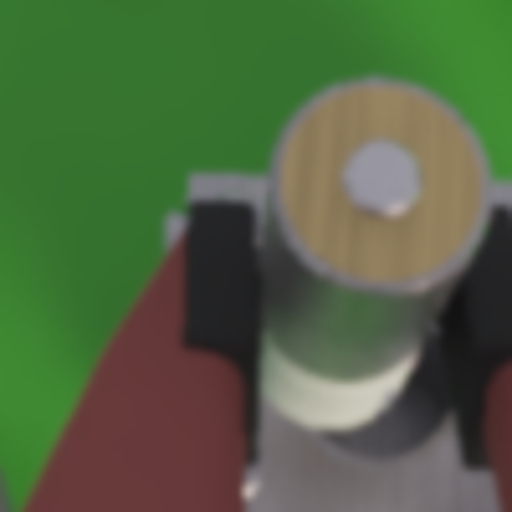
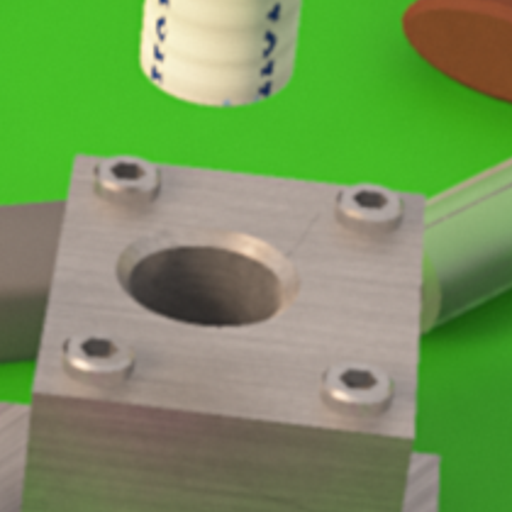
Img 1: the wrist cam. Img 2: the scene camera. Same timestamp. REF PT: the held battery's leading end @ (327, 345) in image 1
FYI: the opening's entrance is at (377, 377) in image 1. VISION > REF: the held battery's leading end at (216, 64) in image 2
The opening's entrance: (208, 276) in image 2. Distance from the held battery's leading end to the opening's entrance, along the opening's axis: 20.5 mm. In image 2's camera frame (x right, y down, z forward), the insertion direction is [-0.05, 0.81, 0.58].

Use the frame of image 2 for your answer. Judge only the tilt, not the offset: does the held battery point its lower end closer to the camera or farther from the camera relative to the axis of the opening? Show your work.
If it were straight, the held battery would be seen about 61° from end-on
It's seen about 56° from end-on
Its rear end leans 61 - 56 = 5° closer to the camera, so its lower end points farther from the camera
Answer: farther

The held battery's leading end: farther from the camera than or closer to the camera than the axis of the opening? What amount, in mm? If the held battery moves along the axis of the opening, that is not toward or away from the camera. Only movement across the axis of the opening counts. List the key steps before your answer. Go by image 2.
Lower end at (216, 64), opening at (208, 276)
Gap along the axis ≈ 20.5 mm
Pushed straight in, it lands at (194, 249)
Its miss has a component of 25.3 px farther from the camera
Scale that way ≈ 5.52 px/mm
Offset = 25.3 / 5.52 = 4.6 mm
Answer: 4.6 mm farther

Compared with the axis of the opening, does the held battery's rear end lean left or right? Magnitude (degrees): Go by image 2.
1 degree left
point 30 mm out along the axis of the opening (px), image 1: (379, 302)
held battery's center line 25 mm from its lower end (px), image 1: (349, 276)
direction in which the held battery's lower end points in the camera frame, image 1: [-0.01, 0.46, 0.89]
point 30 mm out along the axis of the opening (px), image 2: (241, 0)
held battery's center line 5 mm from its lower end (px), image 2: (221, 20)
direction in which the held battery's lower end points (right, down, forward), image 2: [-0.02, 0.76, 0.65]
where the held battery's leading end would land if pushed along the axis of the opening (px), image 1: (331, 393)

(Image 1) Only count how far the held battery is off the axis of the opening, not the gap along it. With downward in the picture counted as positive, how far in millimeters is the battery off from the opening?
+1.4 mm

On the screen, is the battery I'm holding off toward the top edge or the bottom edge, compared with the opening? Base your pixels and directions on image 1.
bottom

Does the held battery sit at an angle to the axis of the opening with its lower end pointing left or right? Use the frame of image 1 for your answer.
left

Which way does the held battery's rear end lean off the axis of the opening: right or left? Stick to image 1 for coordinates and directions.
right
